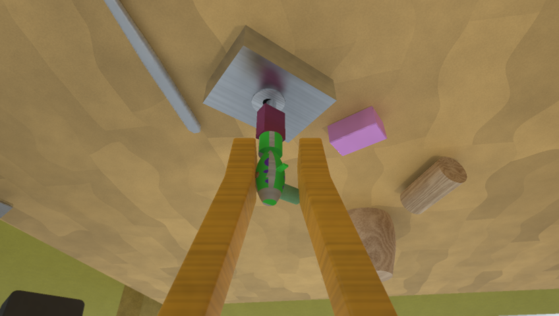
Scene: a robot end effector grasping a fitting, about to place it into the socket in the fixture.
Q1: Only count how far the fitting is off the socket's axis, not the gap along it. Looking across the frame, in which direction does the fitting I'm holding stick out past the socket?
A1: To the right.
